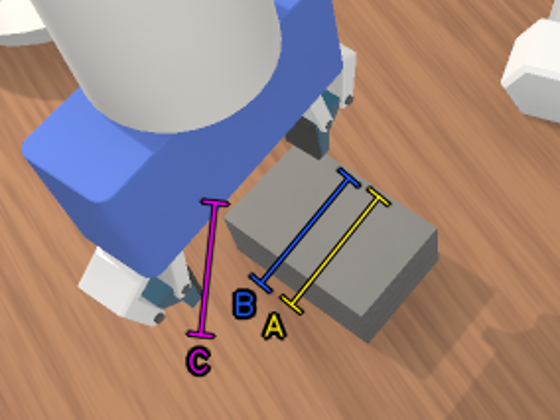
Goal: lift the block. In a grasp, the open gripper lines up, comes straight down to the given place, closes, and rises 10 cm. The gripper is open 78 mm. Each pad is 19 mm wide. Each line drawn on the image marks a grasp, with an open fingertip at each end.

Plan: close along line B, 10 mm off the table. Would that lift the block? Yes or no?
Yes
